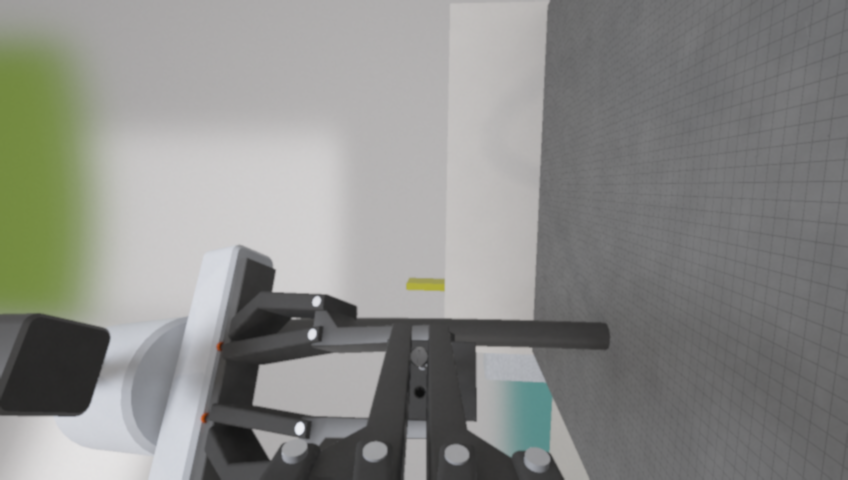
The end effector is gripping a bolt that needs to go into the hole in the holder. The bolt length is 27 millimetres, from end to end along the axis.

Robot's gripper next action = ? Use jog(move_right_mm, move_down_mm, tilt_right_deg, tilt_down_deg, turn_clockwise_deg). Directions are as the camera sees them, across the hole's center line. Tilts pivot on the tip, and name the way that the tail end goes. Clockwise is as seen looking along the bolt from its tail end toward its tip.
jog(-0.9, 8.6, 3, 0, 0)
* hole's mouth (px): (420,392)
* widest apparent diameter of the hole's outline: 12 px
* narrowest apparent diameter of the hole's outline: 11 px

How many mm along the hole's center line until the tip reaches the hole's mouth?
Hard to tell from nearly end-on: probably 3 to 21 mm. A side view would settle it.
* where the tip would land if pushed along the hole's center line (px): (422,367)
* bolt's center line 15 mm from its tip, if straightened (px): (423,360)
